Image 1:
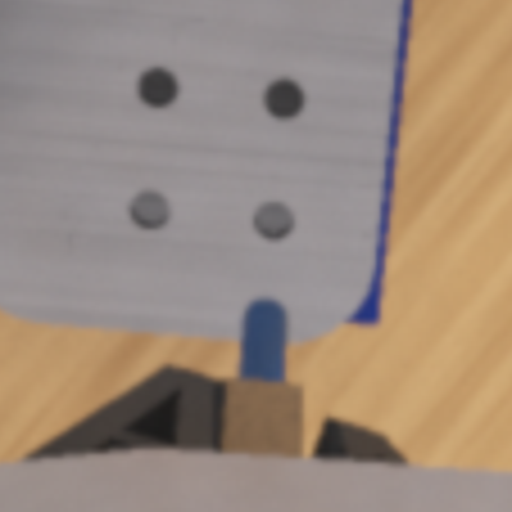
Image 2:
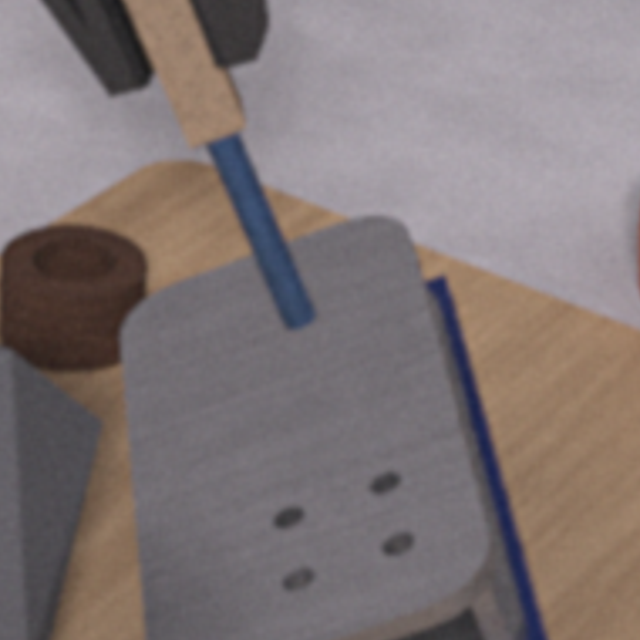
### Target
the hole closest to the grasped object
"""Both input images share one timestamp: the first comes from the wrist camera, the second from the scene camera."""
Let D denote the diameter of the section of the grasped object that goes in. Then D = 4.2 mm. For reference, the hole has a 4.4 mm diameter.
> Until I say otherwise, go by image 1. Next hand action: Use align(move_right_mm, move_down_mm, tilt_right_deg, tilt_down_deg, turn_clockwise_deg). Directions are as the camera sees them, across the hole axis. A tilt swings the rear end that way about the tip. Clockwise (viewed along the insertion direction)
align(0.0, 0.1, 0, 0, 0)

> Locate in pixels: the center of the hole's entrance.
[273, 220]

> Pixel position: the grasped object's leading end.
[265, 318]

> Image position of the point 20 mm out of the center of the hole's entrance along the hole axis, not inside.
[269, 270]

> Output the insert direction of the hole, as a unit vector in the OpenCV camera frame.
[0.00, -0.36, 0.93]

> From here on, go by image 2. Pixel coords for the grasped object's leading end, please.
[300, 319]

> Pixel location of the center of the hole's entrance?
[398, 544]

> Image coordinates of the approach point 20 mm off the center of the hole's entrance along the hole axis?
[346, 424]

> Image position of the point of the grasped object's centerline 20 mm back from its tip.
[242, 184]

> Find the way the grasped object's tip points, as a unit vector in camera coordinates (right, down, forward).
[0.33, 0.77, 0.55]

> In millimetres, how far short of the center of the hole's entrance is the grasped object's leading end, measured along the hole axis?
37 mm

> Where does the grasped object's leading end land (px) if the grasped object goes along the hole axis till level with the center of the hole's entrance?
[398, 543]

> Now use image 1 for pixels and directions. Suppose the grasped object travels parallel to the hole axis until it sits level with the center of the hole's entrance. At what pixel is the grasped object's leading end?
[273, 220]
